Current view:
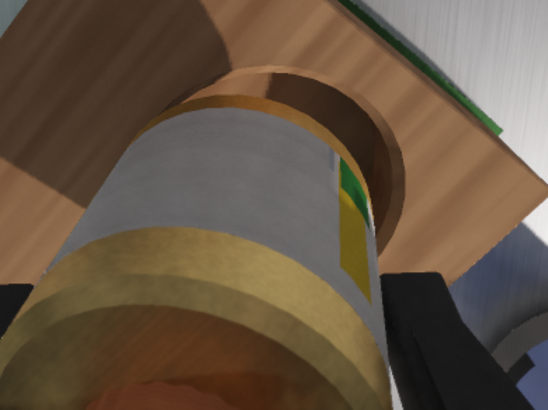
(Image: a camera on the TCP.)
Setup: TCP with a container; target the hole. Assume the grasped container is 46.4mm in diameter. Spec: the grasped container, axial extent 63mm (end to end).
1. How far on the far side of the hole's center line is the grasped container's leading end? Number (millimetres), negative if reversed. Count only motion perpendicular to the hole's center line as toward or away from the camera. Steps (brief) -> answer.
Leading end at (240, 208), hole at (266, 197)
Gap along the axis ≈ 8.7 mm
Pushed straight in, it lands at (237, 184)
Its miss has a component of 17.4 px to the near side
Scale that way ≈ 4.49 px/mm
Offset = 17.4 / 4.49 = 3.9 mm
=> -3.9
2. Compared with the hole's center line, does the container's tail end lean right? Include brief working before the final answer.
Leading end at (240, 208)
30 mm back along its center line: (210, 326)
If it were straight, that would be at (254, 326)
The difference has a component of 42.9 px left
At about 7.28 px/mm, that's 42.9 / 7.28 = 5.9 mm
Its tail end leans asin(5.9 / 30) = 11° that way, so its leading end points right
=> No
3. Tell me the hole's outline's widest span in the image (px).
259 px
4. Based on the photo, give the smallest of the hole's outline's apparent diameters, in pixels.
225 px
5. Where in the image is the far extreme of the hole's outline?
(282, 301)
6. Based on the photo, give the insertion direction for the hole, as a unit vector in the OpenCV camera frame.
[-0.02, -0.34, 0.94]
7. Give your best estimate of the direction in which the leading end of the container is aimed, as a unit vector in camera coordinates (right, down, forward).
[0.18, -0.34, 0.92]
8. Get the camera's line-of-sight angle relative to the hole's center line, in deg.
31°
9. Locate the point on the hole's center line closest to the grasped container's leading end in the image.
(271, 222)
